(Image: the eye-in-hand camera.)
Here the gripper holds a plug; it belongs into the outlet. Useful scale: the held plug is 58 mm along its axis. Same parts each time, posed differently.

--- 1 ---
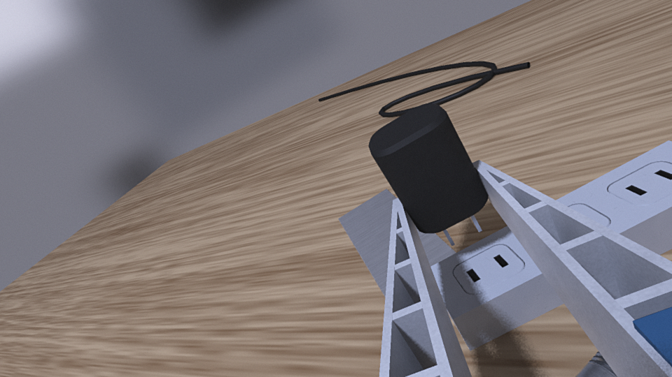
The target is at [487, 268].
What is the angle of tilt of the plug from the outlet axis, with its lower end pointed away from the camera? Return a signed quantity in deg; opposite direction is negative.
0
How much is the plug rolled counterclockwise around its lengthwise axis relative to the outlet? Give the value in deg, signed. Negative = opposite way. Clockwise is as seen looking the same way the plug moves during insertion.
-6
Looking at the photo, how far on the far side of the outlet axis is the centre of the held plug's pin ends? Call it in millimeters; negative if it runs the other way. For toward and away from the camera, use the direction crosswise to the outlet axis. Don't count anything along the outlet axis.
13
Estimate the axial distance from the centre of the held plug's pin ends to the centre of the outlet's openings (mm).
10 mm

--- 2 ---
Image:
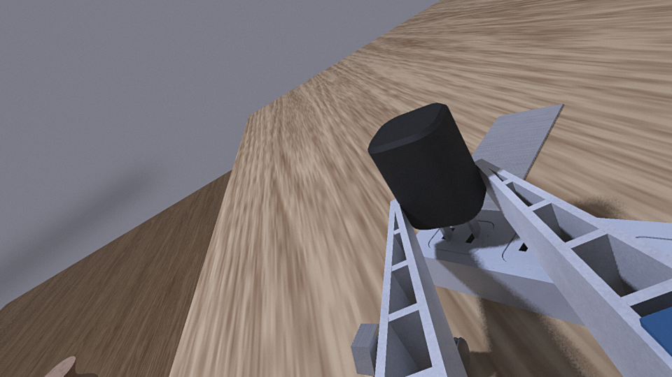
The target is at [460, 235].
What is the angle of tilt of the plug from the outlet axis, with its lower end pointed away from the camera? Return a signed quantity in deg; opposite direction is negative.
0
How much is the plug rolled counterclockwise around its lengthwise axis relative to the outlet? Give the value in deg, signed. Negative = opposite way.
20
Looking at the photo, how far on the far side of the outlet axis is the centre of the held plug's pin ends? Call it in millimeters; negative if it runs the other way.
-2
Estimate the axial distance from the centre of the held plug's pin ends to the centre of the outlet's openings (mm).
0 mm

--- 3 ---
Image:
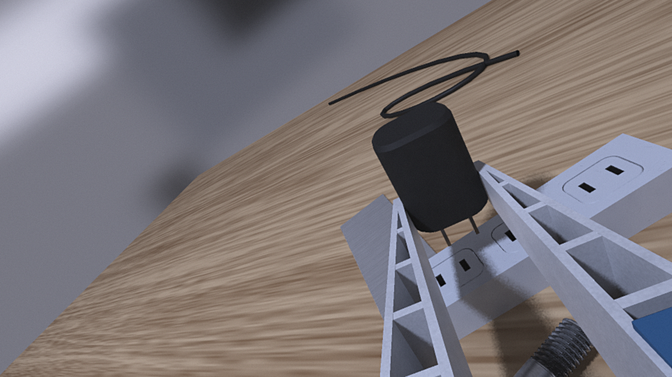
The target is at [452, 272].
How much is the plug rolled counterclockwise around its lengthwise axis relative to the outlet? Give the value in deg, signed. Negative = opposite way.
-6
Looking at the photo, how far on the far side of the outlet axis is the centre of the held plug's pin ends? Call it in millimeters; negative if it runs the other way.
1
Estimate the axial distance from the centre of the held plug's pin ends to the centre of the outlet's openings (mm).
12 mm

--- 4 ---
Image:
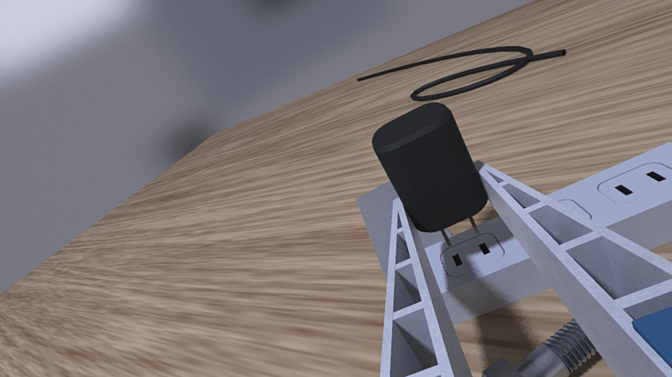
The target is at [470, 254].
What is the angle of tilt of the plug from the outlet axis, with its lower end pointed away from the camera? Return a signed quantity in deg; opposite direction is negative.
0
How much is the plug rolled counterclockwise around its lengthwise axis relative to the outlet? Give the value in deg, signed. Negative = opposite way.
0
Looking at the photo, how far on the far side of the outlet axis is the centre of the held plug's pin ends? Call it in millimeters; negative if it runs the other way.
0
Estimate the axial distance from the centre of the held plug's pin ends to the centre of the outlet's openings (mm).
11 mm

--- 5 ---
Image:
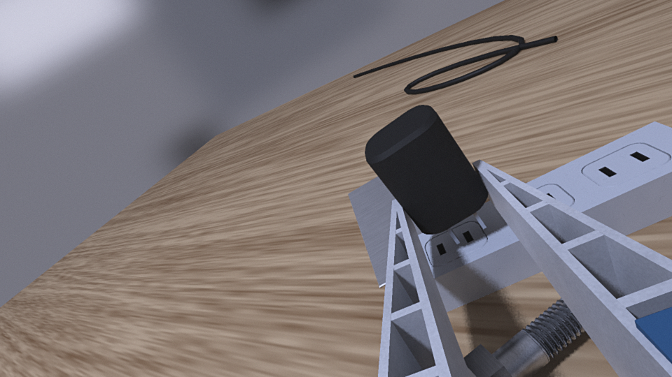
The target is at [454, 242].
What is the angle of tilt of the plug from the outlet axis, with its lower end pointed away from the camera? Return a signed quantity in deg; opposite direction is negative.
0
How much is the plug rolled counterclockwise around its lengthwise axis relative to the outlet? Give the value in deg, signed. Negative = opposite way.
0
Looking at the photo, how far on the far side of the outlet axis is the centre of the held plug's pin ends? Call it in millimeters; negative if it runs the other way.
0
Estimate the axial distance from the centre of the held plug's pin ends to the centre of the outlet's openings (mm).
1 mm

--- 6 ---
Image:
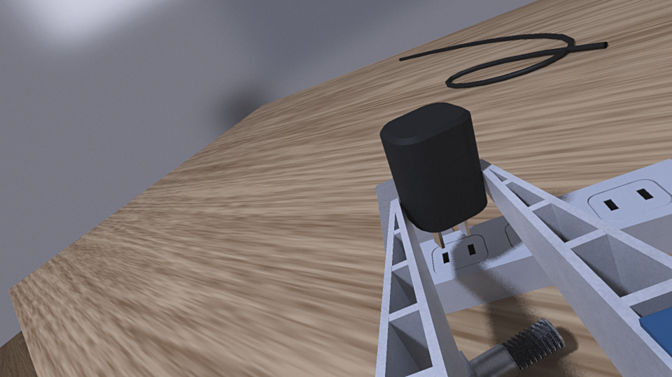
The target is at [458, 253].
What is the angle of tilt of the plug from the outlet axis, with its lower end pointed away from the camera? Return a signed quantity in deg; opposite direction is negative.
2
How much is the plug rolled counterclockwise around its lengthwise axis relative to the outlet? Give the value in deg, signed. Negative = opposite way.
26
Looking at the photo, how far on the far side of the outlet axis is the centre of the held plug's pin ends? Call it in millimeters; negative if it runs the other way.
-11
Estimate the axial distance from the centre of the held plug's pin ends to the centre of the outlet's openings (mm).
17 mm
